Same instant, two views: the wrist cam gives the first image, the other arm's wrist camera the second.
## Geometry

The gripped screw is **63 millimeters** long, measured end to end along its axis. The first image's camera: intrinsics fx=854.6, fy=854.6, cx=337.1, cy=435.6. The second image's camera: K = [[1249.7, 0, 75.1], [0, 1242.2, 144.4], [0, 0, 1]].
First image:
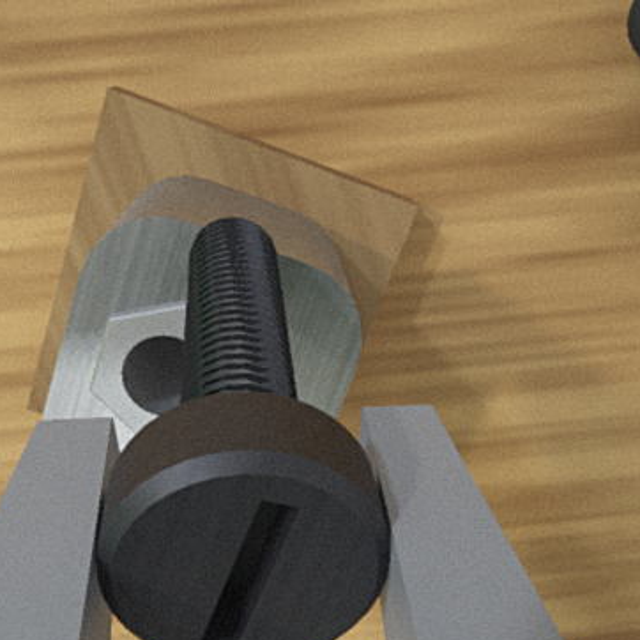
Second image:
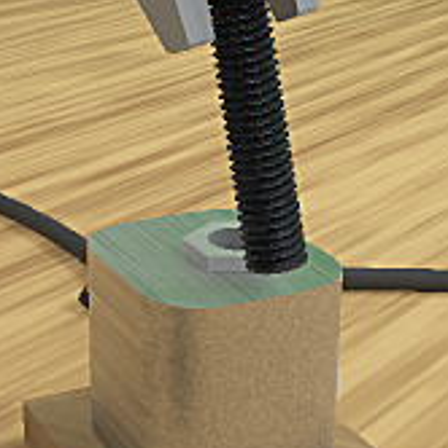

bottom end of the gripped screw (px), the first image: (233, 256)
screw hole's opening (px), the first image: (165, 376)
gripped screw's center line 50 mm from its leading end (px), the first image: (242, 480)
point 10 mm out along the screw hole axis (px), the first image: (157, 402)
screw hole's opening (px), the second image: (238, 238)
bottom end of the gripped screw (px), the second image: (276, 264)
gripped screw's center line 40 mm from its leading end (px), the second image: (244, 53)
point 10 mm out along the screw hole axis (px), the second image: (239, 192)
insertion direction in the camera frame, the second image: [0.02, 0.96, 0.29]
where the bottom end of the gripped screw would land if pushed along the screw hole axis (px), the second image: (276, 279)
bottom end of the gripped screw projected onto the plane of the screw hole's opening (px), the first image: (233, 252)

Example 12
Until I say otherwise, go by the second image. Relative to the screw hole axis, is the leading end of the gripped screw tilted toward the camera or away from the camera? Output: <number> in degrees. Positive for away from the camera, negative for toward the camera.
-5

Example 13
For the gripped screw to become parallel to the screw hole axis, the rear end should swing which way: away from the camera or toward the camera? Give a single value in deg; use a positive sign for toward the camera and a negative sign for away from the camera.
5

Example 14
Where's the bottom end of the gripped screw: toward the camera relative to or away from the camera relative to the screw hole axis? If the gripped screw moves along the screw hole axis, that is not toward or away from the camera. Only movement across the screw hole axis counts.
toward

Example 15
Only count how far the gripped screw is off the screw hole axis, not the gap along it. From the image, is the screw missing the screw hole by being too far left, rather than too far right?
No

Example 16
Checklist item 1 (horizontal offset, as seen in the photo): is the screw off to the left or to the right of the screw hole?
Right

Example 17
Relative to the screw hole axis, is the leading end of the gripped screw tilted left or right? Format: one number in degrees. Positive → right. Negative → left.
10

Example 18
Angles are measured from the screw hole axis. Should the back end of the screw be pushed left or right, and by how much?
Right, 10°
